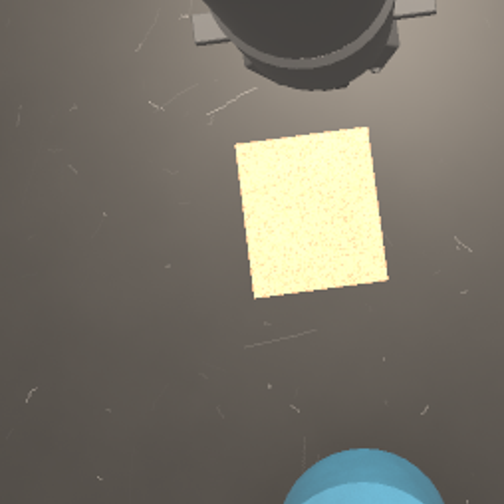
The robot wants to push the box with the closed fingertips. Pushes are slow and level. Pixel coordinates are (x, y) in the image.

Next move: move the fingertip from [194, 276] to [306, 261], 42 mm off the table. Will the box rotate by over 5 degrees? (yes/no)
yes
